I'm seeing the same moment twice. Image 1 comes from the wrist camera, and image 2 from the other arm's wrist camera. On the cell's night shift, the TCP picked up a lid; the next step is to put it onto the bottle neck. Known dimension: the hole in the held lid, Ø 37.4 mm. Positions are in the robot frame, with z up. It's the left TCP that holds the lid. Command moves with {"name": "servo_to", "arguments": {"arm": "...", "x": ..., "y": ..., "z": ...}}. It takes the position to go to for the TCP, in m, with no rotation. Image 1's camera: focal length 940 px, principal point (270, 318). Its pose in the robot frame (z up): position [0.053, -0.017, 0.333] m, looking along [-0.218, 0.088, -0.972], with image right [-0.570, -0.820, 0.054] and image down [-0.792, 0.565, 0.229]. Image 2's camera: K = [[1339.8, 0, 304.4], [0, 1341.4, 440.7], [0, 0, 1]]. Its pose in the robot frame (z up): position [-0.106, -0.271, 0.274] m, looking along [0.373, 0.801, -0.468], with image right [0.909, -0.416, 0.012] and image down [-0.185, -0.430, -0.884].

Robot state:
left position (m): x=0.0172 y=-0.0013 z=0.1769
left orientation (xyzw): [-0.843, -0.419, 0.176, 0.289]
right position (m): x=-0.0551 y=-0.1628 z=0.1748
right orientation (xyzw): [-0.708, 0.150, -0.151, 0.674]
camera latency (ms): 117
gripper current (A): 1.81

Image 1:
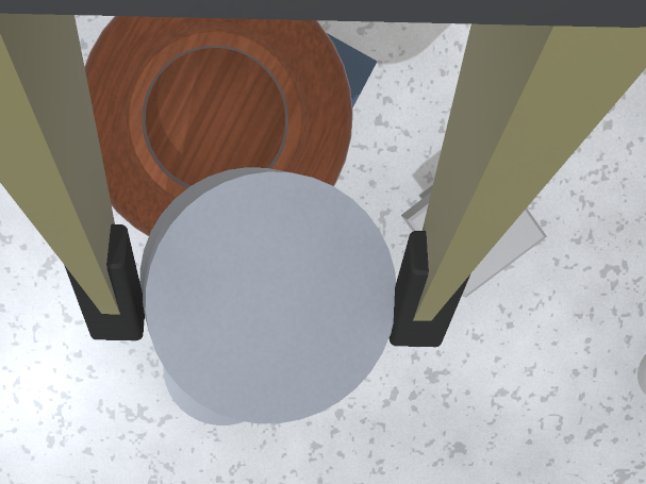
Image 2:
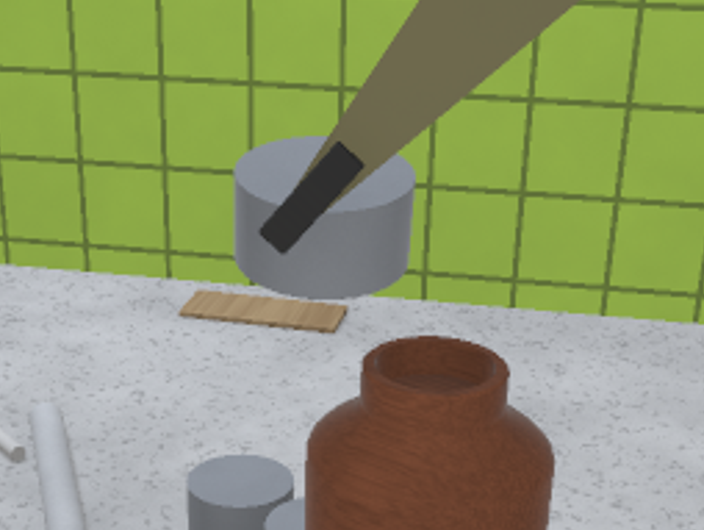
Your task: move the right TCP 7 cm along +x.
{"name": "servo_to", "arguments": {"arm": "right", "x": 0.0149, "y": -0.1628, "z": 0.1748}}
